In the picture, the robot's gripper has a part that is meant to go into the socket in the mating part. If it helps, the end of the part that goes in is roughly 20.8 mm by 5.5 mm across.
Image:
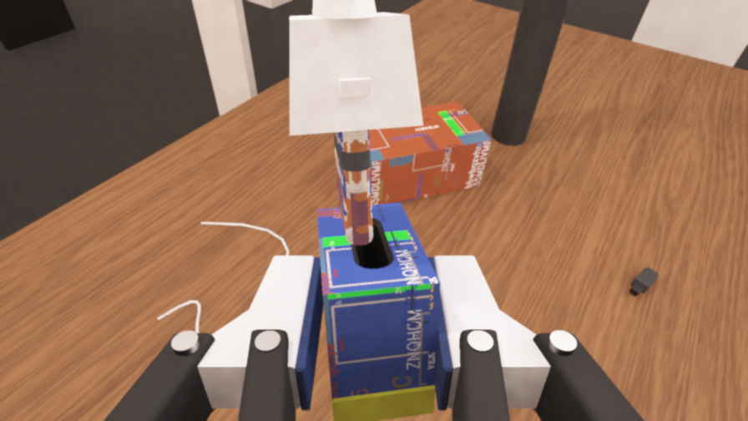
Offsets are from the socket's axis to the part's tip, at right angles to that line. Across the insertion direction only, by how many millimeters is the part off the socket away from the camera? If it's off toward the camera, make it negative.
+2.7 mm
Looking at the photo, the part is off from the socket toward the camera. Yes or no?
No
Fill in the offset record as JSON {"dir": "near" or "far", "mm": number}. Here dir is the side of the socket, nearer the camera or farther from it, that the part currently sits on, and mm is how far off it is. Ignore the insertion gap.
{"dir": "far", "mm": 2.7}
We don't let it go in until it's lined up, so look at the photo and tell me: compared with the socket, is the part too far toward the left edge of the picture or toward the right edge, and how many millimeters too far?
Toward the left edge, 2.9 mm
